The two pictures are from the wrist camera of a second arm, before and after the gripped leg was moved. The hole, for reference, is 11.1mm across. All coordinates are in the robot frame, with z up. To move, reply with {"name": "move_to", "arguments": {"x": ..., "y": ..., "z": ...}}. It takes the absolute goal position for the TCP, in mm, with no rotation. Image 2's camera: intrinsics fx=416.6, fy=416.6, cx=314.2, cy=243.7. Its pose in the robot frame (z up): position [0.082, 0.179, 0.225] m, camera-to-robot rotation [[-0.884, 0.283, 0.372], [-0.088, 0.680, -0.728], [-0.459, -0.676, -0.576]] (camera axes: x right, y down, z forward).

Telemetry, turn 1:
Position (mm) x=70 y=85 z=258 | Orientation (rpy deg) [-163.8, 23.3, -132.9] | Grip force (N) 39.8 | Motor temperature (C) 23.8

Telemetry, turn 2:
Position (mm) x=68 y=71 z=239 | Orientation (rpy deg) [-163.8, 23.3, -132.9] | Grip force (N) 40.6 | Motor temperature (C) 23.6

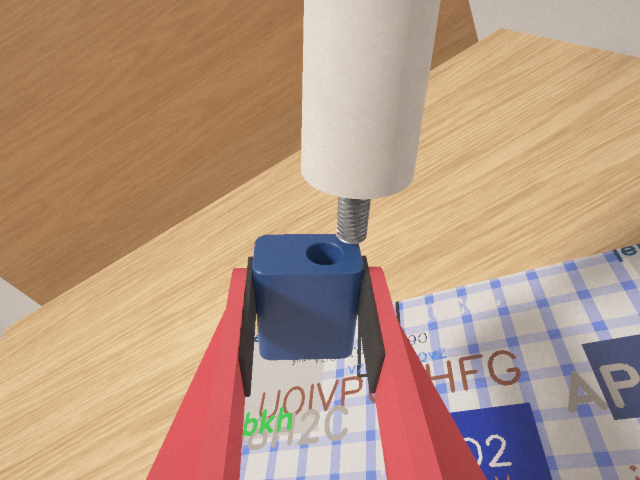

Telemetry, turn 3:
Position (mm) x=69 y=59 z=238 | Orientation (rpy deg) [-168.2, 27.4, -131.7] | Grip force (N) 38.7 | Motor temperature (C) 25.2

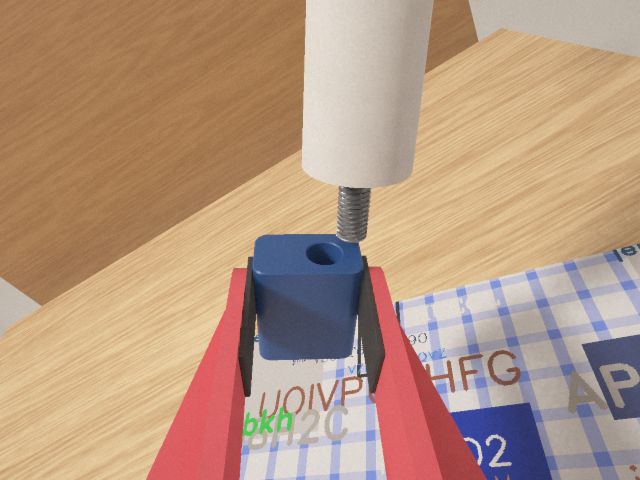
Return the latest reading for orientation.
[-168.2, 27.4, -131.7]
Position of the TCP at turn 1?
x=70 y=85 z=258
